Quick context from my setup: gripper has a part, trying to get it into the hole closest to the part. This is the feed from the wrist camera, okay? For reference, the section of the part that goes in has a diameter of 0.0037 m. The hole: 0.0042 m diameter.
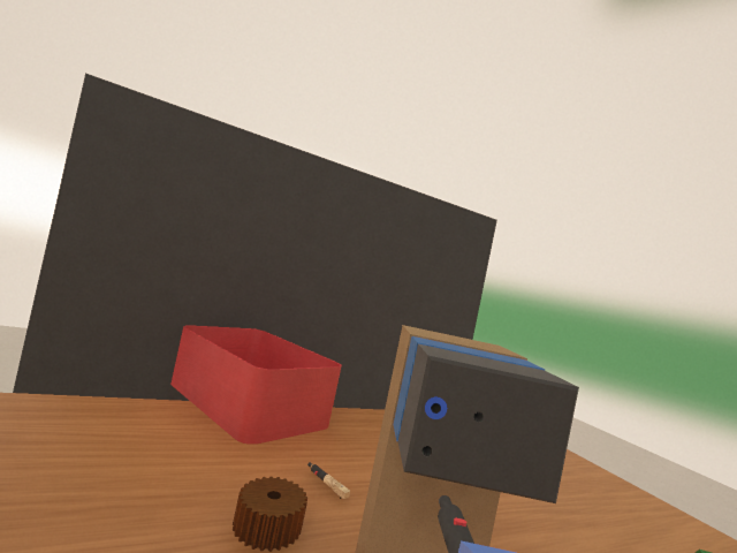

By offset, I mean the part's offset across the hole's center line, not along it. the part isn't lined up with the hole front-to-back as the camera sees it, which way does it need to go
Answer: back, away from the camera
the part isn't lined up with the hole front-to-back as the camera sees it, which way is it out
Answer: forward, toward the camera
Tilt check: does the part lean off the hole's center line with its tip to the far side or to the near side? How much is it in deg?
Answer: 0.0 deg
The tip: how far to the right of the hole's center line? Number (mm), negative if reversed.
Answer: -0.2
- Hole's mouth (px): (427, 451)
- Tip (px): (444, 501)
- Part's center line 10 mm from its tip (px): (452, 522)
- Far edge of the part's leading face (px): (446, 506)
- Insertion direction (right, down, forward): [-0.01, 0.02, 1.00]
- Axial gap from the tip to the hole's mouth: 44.7 mm
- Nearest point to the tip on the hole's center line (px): (451, 517)
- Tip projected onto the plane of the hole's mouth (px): (422, 439)
